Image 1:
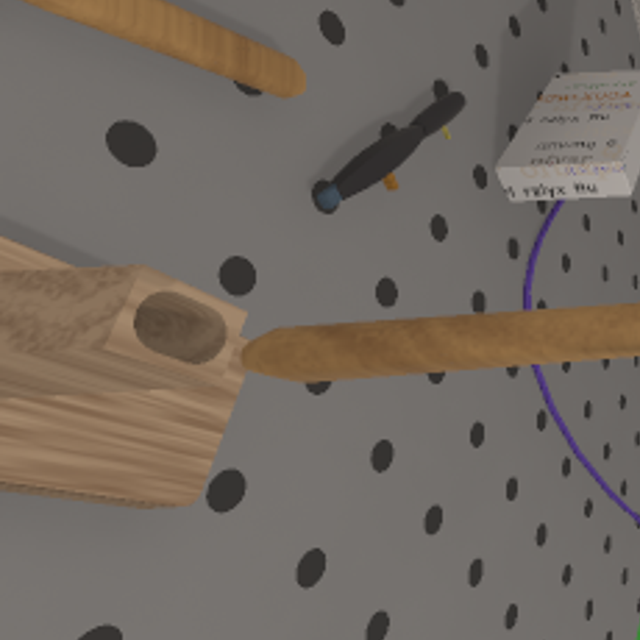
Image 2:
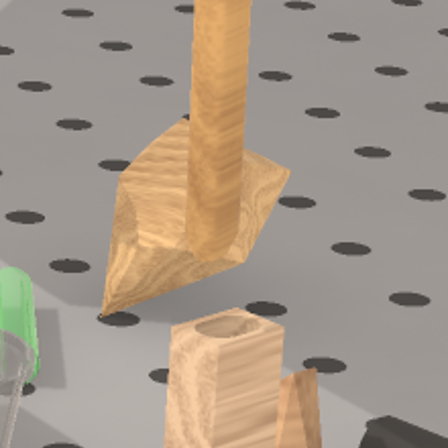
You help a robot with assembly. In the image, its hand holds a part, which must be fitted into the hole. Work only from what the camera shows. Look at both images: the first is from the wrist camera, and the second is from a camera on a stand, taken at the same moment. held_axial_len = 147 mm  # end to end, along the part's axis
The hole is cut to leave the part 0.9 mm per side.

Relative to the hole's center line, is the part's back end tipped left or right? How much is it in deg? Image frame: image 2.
1 degree left
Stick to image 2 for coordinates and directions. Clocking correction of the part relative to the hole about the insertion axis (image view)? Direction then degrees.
CW 9 deg
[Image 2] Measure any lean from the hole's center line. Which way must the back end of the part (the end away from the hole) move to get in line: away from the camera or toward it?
Away from the camera
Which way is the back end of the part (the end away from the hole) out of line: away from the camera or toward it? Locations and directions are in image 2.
Toward it
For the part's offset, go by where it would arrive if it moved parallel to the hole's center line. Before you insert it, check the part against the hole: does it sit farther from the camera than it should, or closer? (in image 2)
Farther
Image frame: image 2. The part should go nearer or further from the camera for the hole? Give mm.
Nearer, 3.2 mm.
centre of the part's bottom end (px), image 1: (260, 358)
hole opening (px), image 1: (183, 328)
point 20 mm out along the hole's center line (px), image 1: (330, 319)
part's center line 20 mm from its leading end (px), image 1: (418, 346)
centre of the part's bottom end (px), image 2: (211, 254)
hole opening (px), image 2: (228, 326)
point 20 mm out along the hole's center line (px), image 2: (236, 218)
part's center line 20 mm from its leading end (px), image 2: (216, 148)
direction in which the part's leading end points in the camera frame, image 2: [-0.03, 0.88, 0.48]
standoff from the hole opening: 1.19 cm
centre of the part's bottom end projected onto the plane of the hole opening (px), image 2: (206, 318)
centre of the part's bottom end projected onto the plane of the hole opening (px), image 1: (170, 363)
